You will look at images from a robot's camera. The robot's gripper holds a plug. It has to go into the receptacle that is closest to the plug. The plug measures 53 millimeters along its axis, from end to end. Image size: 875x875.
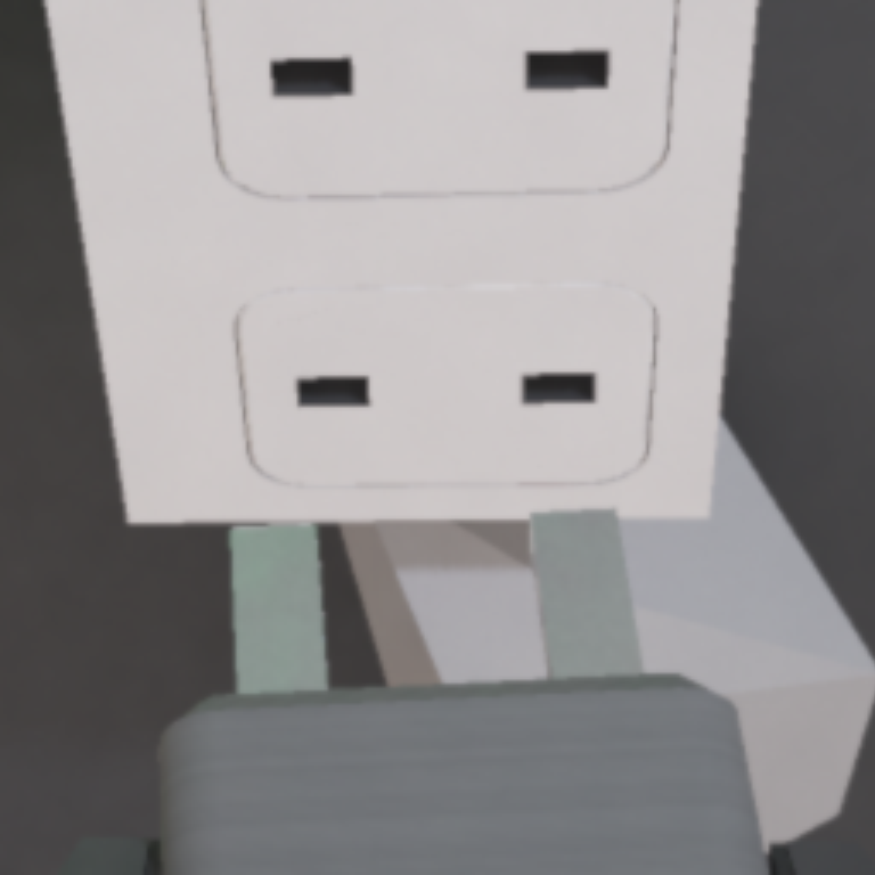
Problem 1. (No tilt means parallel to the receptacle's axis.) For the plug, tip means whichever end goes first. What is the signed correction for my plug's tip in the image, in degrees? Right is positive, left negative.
3°
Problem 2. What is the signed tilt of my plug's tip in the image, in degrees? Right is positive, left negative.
-3°
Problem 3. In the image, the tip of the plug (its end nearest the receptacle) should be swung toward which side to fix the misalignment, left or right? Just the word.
right
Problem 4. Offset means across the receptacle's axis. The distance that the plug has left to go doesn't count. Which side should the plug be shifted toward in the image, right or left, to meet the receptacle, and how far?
Right, 2.9 mm
